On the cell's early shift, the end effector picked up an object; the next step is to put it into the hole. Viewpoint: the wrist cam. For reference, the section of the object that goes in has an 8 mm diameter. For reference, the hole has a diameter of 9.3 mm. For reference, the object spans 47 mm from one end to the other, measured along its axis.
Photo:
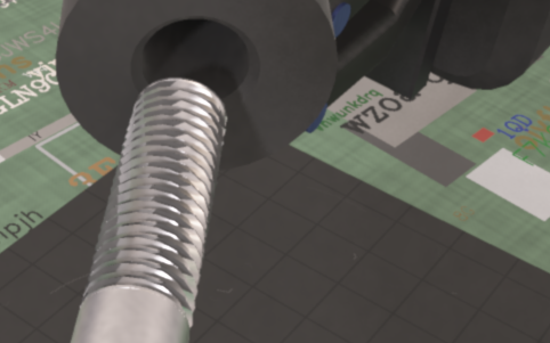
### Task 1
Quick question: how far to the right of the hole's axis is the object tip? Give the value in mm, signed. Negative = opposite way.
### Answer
-1.3
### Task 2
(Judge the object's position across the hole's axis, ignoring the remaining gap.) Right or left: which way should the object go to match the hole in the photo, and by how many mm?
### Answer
Right, 1.3 mm
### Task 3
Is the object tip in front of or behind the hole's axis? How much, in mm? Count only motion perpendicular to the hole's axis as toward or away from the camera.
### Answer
2.0 mm behind
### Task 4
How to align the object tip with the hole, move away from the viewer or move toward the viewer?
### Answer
toward
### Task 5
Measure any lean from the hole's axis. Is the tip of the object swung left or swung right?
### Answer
It's swung right.
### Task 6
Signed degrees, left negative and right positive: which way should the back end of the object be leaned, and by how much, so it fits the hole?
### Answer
+8°
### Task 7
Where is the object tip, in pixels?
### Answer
(180, 112)
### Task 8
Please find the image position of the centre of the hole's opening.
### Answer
(195, 68)
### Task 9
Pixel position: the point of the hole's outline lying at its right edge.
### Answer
(250, 68)
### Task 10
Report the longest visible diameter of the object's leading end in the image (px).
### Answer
91
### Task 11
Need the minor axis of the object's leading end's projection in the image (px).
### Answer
69
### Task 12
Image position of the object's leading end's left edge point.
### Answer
(135, 108)
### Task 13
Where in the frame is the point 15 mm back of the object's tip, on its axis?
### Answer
(152, 238)
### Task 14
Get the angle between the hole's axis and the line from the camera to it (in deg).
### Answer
38
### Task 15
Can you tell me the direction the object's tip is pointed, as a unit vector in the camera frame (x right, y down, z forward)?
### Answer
[0.19, -0.61, 0.77]
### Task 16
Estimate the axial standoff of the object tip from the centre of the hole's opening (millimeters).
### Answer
3.3
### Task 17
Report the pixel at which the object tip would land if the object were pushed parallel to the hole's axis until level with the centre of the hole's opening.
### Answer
(180, 87)
